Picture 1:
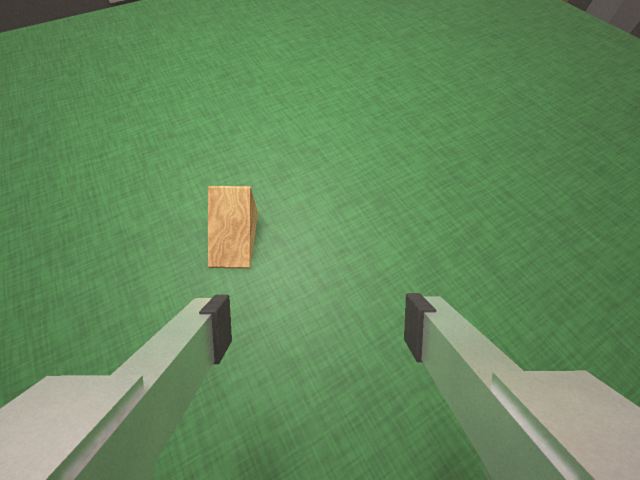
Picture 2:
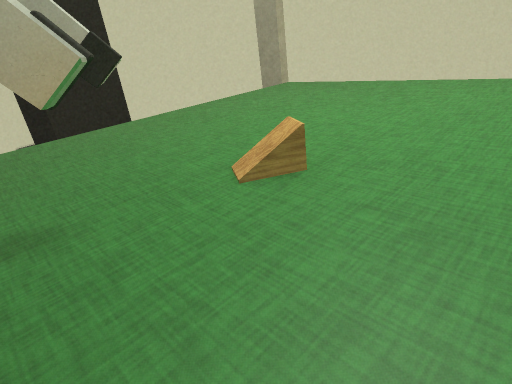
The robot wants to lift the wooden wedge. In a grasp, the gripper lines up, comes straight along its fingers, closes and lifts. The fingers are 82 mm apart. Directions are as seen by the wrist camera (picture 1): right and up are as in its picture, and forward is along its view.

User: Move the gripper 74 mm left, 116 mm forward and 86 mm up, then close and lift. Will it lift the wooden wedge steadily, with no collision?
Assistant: Yes.

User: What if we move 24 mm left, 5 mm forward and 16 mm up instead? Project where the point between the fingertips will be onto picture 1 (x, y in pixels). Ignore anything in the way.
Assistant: [268, 282]

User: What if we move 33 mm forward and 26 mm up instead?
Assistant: [318, 259]
